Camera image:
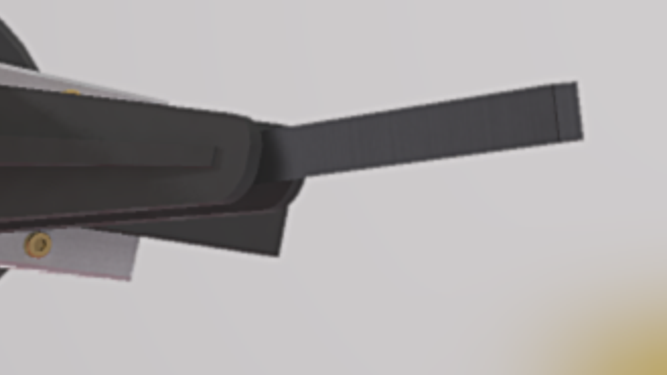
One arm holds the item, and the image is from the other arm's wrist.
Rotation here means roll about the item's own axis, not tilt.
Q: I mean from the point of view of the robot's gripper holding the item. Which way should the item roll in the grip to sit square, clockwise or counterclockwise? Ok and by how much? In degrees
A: 15.7° counterclockwise
